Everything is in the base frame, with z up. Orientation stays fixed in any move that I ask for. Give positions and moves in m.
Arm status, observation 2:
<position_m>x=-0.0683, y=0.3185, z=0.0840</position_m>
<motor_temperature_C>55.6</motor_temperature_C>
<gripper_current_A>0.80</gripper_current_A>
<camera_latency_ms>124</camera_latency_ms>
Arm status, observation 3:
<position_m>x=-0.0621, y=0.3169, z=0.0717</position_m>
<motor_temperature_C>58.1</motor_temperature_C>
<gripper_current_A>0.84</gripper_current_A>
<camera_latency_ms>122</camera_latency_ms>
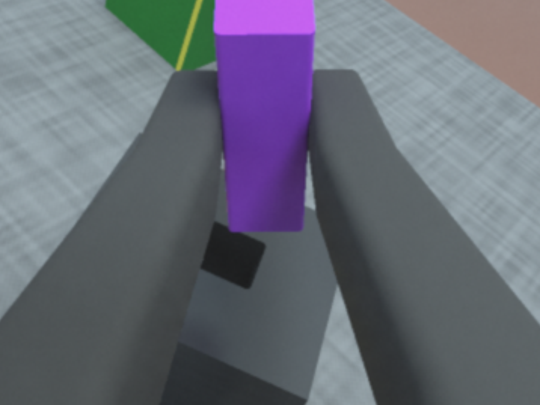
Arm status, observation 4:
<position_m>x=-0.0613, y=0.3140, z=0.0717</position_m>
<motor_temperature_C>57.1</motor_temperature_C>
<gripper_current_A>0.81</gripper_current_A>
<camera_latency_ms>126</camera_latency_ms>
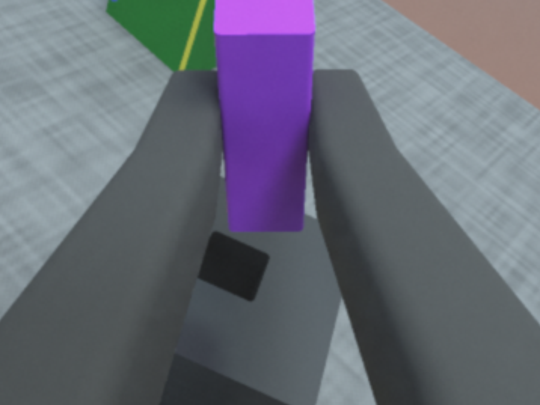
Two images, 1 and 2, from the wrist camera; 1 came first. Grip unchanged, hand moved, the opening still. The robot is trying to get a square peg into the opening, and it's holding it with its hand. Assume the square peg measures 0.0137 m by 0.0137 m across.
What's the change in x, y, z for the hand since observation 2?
x=0.0070, y=-0.0045, z=-0.0123
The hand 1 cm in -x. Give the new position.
x=-0.0713, y=0.3140, z=0.0717
